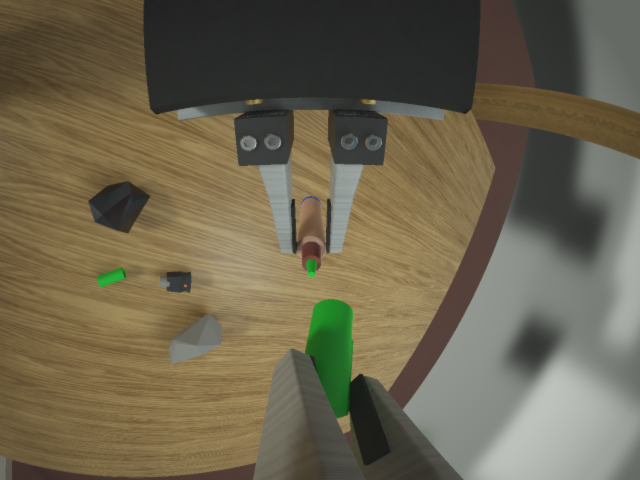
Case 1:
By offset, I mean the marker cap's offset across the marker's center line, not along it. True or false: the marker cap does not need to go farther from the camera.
False
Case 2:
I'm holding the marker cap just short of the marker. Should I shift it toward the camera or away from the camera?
I should shift it away from the camera.
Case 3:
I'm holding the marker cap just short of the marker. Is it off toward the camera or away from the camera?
It's off toward the camera.
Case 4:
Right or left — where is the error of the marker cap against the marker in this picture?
Right
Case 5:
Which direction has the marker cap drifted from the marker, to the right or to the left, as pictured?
It has drifted to the right.
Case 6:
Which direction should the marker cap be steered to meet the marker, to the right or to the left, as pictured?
It should be steered to the left.
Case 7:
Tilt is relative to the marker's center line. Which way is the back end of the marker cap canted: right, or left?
It's canted left.
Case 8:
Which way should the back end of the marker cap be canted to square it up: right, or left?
It should be canted right.
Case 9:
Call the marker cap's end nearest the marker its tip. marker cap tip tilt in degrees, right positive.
10
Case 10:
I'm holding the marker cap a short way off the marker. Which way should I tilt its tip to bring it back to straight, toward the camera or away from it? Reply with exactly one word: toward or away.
away
